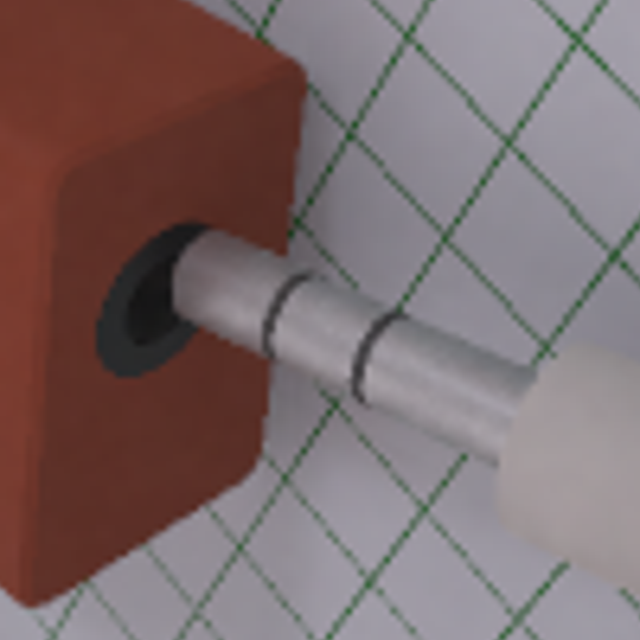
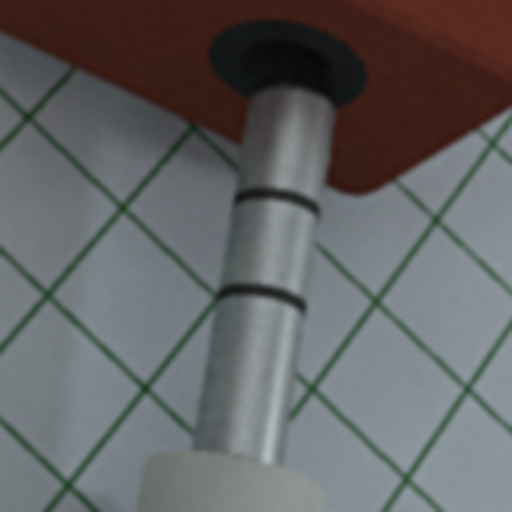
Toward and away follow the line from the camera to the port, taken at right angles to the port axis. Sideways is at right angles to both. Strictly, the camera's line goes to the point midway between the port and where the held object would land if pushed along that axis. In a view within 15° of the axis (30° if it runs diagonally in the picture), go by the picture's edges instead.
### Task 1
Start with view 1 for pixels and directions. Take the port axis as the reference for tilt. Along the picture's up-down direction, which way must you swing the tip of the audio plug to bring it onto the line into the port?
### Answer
Upward
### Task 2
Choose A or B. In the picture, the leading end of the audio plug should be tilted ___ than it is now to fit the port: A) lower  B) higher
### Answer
B
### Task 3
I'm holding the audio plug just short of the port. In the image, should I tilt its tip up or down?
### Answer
Up
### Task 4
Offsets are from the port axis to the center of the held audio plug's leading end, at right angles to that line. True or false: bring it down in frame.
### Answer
True
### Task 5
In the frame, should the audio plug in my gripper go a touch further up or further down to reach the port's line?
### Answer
down
